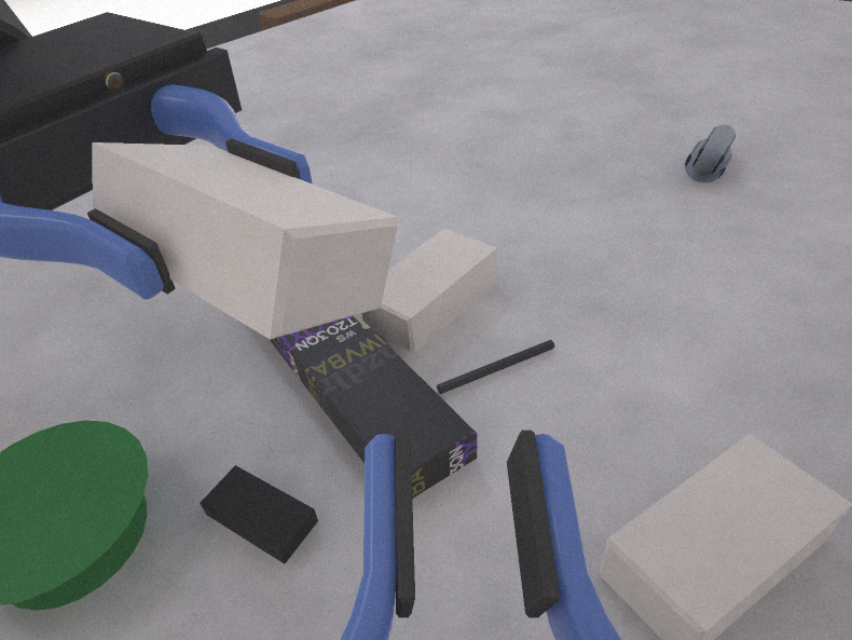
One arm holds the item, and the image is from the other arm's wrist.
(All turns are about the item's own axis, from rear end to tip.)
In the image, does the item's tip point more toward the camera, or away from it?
Toward
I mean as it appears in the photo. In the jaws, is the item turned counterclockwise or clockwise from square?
Clockwise
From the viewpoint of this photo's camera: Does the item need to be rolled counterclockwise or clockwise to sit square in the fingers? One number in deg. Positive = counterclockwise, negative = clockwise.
24
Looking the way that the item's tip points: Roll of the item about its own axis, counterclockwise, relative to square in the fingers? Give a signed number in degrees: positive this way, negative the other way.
24
